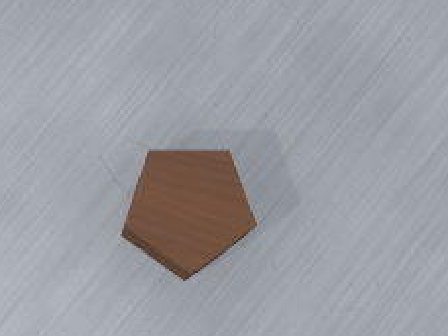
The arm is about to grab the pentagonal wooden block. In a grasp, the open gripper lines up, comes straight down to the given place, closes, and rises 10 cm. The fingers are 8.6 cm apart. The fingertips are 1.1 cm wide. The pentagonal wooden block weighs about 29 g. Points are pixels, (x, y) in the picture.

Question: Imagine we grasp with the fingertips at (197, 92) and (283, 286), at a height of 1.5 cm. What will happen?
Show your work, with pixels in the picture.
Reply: Way in: clear.
The fingers overlap it by 1.2 cm from their tips.
Width at the pads: 3.4 cm
Once gripped, the pads press on it about 20° from head-on.
Weight: about 29 g
Center of mass: (186, 210), 2.1 cm horizontally from the middle of where it's gripped
The pads can hold that.
Answer: It's held firmly, and lifts cleanly.
